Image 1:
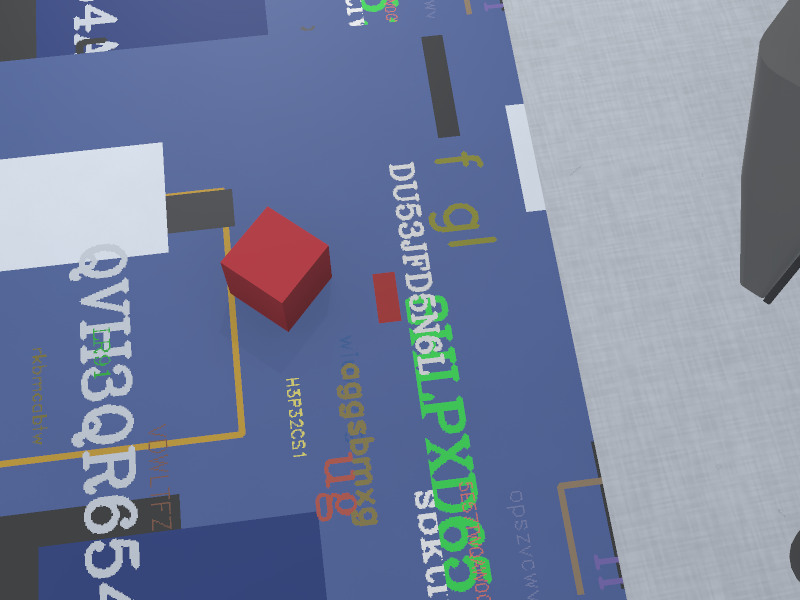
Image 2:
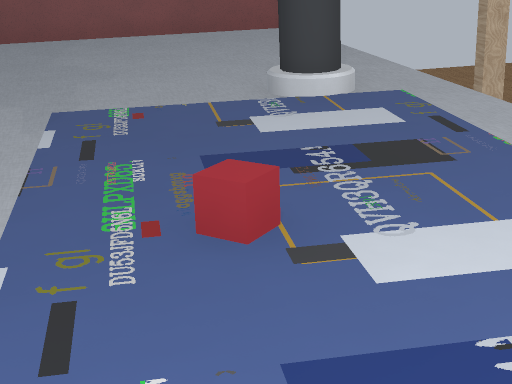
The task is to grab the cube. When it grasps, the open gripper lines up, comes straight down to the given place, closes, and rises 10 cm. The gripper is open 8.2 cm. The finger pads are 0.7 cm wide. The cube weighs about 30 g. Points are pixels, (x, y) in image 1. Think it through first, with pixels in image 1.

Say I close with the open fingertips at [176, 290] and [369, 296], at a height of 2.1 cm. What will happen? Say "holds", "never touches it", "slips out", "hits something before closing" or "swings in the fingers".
Way in: clear.
The fingers overlap it by 1.2 cm from their tips.
They meet a corner or a slope.
That's too steep for friction to hold.
Answer: slips out
